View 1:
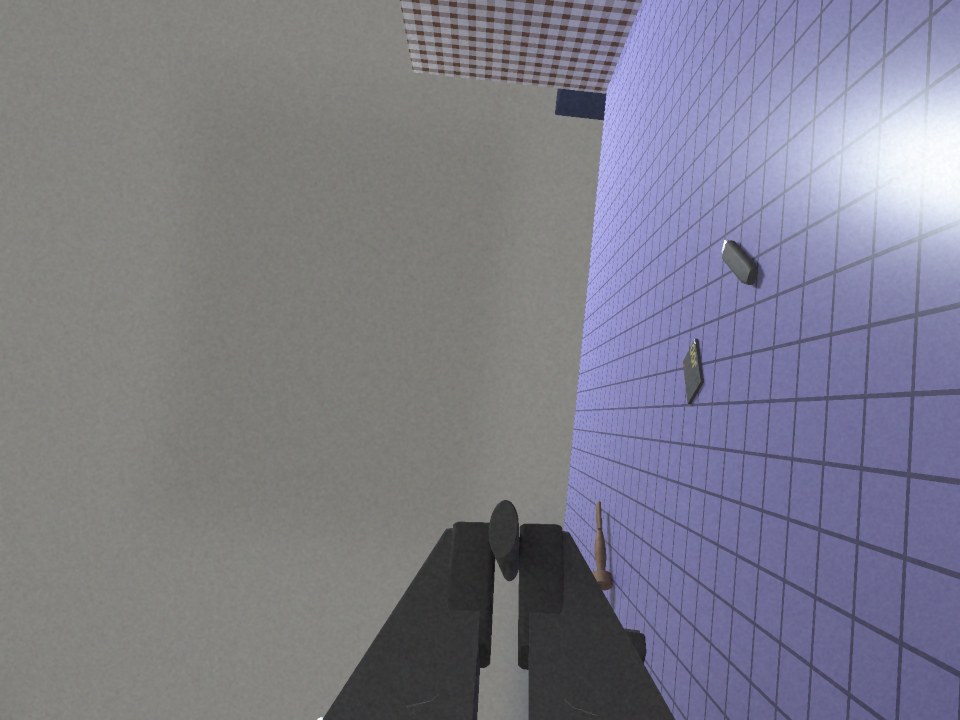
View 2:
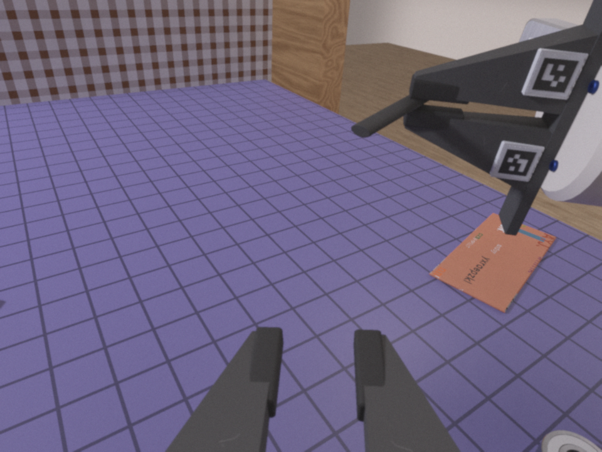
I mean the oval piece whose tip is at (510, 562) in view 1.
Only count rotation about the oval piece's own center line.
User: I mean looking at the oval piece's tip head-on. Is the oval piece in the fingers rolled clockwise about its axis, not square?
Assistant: no

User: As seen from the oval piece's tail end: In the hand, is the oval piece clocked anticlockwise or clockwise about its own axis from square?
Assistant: clockwise
